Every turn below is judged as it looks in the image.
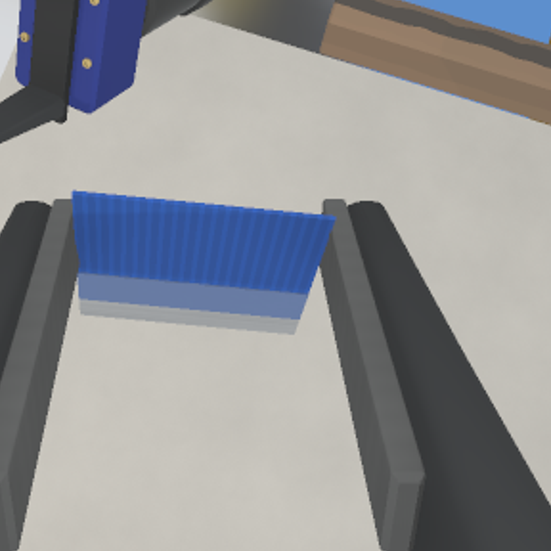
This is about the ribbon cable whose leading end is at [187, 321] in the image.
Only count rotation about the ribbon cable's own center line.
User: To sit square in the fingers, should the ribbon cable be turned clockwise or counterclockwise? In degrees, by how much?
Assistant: Counterclockwise, 4 degrees
